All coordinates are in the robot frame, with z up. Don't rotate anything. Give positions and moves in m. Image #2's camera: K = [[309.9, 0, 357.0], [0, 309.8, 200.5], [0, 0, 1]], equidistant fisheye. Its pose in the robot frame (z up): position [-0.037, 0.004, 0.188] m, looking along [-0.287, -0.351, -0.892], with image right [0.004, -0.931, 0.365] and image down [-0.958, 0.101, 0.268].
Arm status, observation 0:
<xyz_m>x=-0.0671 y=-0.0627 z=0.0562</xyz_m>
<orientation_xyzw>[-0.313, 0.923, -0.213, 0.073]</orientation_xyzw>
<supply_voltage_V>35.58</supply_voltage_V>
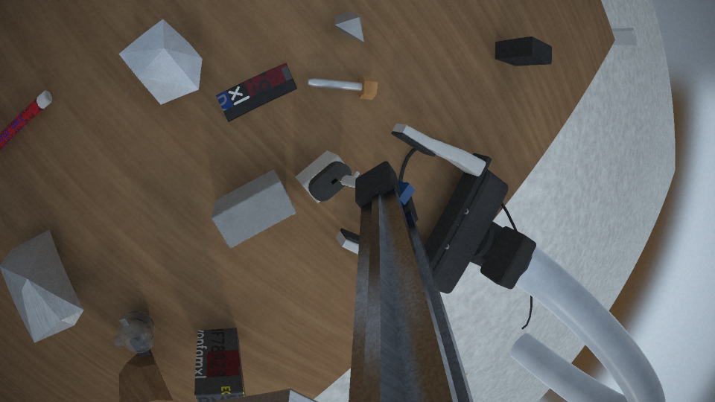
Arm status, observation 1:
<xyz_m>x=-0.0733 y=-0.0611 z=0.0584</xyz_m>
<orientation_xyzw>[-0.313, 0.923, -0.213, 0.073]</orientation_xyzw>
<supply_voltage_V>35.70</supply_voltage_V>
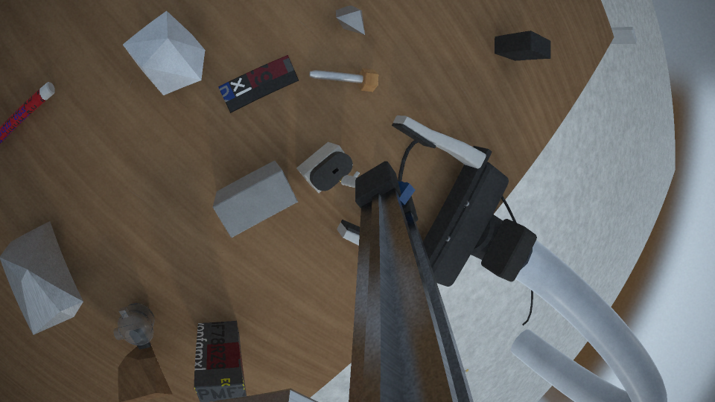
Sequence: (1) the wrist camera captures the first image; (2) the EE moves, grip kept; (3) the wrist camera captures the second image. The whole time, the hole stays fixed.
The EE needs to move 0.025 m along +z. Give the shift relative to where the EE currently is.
x=0.0000 y=0.0000 z=0.0250
